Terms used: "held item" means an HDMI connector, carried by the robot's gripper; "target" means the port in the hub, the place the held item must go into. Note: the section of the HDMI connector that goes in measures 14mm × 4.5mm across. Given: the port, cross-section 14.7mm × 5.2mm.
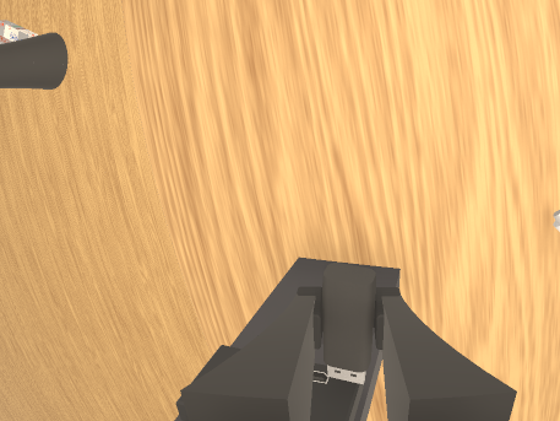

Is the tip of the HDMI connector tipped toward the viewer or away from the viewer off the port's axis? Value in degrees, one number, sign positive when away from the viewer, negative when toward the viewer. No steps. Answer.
7
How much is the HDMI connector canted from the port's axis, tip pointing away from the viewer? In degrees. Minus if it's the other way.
7
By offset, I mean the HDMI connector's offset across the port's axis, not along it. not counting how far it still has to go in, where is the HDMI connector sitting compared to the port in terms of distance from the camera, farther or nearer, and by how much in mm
nearer, 4.0 mm
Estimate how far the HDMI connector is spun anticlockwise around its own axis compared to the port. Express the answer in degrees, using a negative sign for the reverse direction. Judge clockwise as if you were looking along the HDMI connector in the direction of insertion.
-4
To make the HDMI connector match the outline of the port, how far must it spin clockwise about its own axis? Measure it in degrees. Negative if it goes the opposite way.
-4
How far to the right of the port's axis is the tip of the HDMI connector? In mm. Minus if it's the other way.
14.4
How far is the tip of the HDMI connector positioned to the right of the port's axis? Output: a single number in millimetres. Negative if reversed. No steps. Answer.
14.4
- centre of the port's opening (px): (309, 375)
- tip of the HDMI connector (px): (347, 376)
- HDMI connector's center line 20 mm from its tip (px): (347, 339)
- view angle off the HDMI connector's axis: 42°
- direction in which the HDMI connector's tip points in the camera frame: [-0.05, 0.90, 0.43]
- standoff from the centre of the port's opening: 2.3 mm
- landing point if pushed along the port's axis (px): (346, 381)
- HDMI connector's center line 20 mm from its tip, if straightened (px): (347, 335)
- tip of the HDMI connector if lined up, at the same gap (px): (309, 370)
